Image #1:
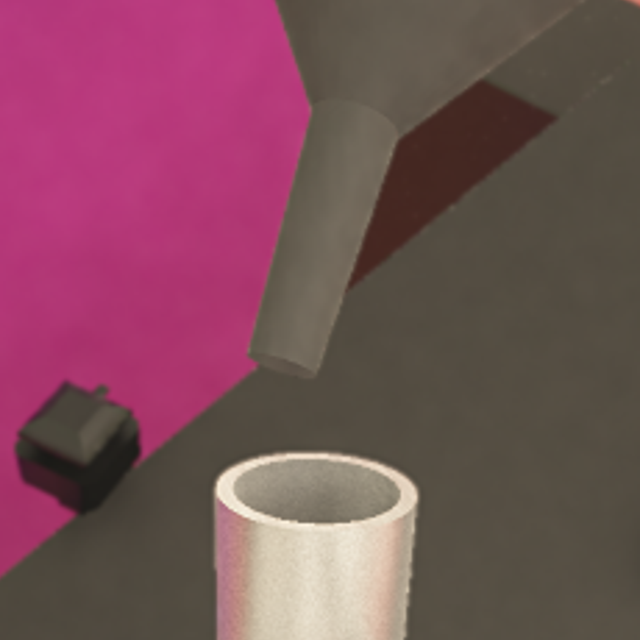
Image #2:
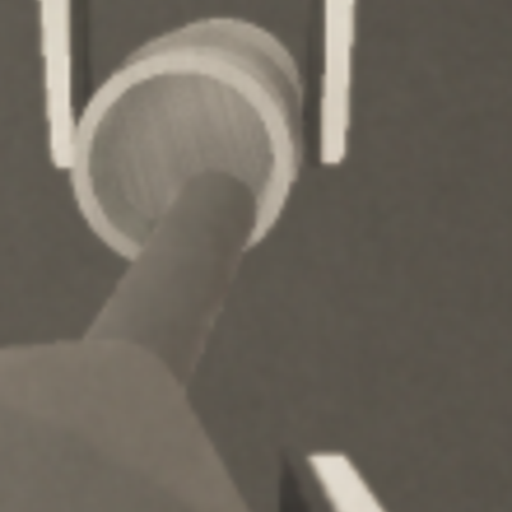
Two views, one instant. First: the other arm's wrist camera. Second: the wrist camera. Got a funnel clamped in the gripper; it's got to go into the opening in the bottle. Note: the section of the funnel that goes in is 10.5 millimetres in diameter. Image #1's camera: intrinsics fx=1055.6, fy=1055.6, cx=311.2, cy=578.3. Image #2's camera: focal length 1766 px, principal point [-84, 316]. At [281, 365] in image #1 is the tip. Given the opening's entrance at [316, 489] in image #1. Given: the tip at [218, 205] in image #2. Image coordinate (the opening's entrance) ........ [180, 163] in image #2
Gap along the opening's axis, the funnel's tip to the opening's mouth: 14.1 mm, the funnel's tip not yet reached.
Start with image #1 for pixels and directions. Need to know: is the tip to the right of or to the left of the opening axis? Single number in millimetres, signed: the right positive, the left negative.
-4.7
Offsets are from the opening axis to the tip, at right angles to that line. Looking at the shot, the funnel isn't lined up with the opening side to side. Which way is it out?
Left
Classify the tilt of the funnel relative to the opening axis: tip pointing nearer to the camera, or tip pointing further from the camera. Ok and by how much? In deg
nearer, 28°
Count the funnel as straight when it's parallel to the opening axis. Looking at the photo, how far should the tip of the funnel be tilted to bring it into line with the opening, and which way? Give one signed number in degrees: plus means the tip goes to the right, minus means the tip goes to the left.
15°
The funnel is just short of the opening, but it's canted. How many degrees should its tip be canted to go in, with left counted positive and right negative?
-15°
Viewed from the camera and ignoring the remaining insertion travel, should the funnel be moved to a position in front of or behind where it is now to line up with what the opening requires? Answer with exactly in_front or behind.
in_front
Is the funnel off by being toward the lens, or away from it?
Away from the lens, 2.9 mm.
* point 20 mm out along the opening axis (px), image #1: [324, 322]
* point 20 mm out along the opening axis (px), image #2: [167, 183]
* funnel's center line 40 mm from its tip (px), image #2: [83, 461]
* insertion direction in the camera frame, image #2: [0.21, -0.18, 0.96]
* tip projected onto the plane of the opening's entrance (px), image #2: [223, 190]
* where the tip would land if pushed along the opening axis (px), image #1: [278, 478]
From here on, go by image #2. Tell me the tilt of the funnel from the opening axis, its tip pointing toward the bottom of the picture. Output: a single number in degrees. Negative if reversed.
-27
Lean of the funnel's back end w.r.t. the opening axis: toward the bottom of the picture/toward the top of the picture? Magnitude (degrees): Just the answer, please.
down, 27°
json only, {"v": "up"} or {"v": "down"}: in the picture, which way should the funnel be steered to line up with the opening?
{"v": "up"}
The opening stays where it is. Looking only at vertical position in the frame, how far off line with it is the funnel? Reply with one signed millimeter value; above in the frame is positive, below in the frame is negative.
-2.8 mm
